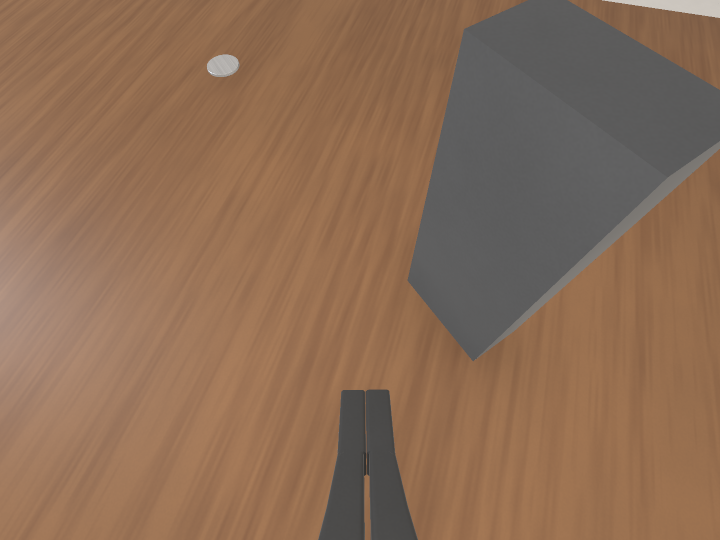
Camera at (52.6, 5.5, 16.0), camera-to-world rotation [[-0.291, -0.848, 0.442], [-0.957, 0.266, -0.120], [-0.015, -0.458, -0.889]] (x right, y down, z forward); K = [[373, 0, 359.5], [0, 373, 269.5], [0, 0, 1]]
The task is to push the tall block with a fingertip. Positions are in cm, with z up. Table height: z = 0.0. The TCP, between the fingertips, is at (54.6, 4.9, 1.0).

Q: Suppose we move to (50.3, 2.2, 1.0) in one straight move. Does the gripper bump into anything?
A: No.
